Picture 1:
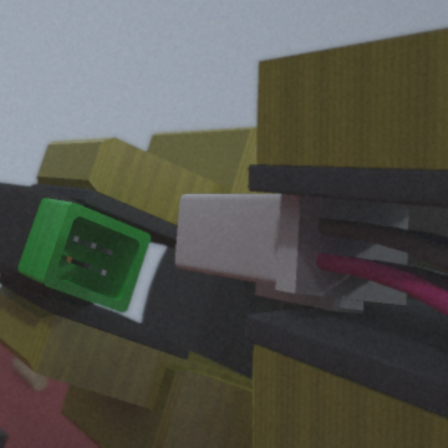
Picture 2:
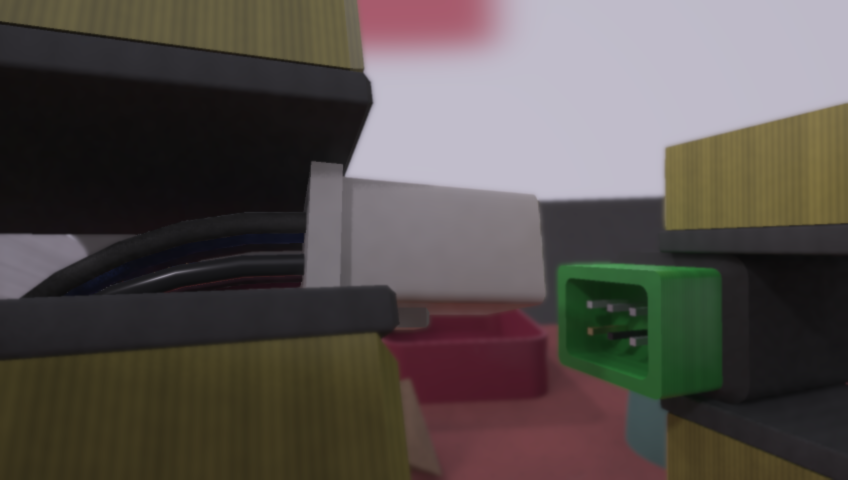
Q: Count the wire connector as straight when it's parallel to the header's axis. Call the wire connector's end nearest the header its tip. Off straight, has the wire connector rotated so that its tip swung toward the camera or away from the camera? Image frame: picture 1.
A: Away from the camera
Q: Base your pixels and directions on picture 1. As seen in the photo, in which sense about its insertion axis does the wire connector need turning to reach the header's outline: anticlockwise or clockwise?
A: clockwise
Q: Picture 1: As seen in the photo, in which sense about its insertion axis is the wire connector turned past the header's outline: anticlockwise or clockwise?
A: anticlockwise
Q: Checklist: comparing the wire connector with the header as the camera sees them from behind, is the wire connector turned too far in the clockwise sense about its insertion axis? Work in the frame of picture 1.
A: No
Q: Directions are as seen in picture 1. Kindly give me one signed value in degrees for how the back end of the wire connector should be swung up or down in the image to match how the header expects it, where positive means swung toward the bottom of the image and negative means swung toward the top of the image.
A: +4°
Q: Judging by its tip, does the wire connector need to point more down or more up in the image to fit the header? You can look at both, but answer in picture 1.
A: up
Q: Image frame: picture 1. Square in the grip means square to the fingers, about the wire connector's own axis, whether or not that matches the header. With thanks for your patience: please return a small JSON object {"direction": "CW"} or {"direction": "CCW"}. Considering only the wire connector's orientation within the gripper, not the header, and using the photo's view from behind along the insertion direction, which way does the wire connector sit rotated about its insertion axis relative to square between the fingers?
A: {"direction": "CW"}
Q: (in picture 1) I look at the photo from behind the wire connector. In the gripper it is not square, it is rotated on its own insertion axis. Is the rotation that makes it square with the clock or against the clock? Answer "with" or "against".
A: against
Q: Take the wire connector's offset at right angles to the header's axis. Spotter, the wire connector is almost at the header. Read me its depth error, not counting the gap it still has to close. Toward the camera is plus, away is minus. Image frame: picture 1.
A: -5 mm
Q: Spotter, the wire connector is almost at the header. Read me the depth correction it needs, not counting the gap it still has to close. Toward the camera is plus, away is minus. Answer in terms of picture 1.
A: +5 mm
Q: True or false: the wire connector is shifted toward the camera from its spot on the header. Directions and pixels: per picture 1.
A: False
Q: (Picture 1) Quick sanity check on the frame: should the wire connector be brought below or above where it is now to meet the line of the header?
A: Below
